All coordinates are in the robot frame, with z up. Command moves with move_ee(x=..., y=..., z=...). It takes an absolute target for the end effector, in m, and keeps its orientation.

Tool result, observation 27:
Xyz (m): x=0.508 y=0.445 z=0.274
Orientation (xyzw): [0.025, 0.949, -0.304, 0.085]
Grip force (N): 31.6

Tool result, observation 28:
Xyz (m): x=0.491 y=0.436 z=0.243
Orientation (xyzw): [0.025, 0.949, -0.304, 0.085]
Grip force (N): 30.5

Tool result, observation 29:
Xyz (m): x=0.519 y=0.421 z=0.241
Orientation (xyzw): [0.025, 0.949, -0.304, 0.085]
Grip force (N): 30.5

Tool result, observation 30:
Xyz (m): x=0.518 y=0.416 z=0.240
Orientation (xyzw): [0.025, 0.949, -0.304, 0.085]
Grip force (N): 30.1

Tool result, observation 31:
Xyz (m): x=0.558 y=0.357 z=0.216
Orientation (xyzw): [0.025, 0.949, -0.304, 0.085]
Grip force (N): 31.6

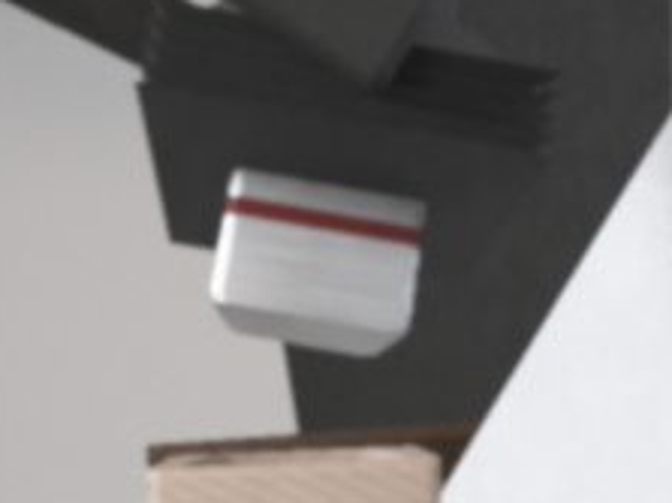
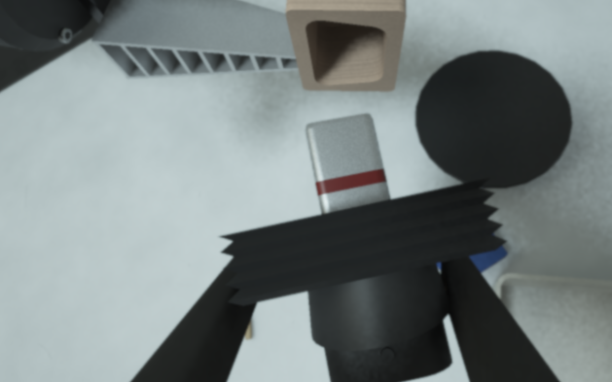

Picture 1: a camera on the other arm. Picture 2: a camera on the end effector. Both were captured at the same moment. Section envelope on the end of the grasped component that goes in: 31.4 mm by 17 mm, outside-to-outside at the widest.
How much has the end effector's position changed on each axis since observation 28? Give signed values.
x=0.067 y=-0.079 z=-0.027
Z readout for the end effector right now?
0.216 m
